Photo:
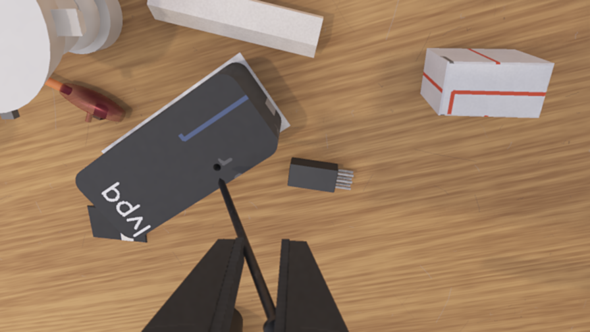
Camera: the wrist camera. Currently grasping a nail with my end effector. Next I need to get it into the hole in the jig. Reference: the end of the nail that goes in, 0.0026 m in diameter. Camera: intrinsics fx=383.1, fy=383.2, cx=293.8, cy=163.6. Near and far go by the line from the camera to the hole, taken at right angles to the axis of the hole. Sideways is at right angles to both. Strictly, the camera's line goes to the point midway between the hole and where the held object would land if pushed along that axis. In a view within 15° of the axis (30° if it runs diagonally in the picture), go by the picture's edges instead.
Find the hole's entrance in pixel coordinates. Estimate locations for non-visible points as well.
(217, 167)

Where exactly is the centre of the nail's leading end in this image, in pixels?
(219, 178)

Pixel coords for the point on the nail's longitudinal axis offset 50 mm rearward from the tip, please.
(251, 260)

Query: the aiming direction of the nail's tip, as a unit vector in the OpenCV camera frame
[-0.33, -0.40, 0.86]

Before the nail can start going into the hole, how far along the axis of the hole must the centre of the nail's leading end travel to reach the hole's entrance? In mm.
8.4 mm

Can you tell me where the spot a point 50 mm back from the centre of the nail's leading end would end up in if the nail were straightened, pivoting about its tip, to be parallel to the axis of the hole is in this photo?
(181, 260)

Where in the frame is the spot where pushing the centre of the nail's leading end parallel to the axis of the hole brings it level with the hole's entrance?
(223, 169)

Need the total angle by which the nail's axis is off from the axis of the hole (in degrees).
20 degrees
